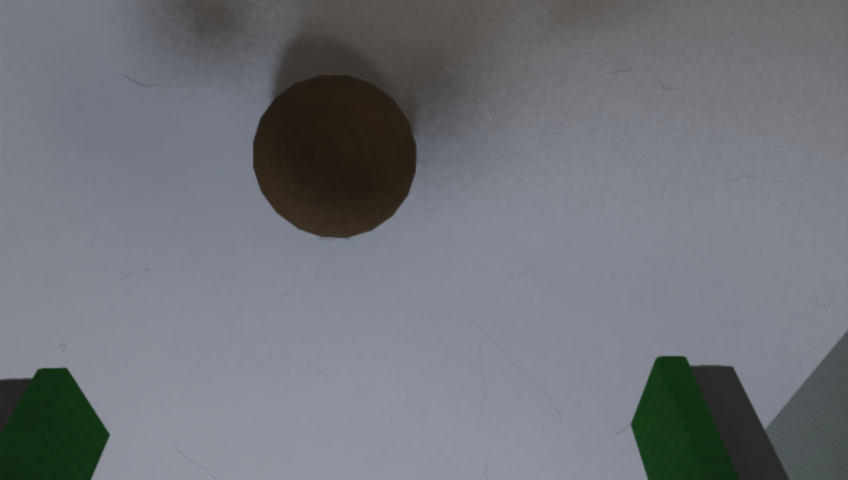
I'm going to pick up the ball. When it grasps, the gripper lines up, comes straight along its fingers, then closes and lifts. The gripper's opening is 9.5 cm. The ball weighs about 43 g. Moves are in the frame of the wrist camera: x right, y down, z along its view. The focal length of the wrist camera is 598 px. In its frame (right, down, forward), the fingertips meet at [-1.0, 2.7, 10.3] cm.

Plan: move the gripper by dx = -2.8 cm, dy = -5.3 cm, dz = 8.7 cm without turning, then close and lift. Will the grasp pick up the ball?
Yes.

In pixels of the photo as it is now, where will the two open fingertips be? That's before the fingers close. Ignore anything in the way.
[156, 161] and [455, 156]

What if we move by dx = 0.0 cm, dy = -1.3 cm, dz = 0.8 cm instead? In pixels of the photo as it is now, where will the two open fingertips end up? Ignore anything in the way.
[115, 318] and [625, 308]

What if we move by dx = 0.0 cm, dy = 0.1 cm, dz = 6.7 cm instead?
[222, 342] and [555, 336]

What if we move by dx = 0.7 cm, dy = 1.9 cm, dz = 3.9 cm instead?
[214, 435] and [612, 428]

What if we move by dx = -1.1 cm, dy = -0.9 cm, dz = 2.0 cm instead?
[92, 332] and [552, 323]

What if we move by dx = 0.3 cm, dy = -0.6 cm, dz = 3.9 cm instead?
[196, 334] and [596, 327]
